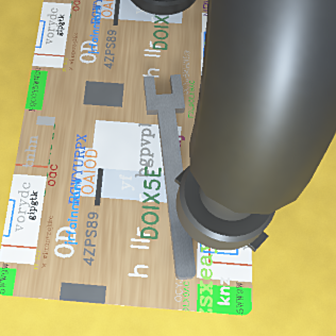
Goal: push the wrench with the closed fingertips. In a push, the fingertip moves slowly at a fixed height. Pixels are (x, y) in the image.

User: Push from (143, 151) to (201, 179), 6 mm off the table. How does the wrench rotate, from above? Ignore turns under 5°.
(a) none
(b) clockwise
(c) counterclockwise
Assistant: c
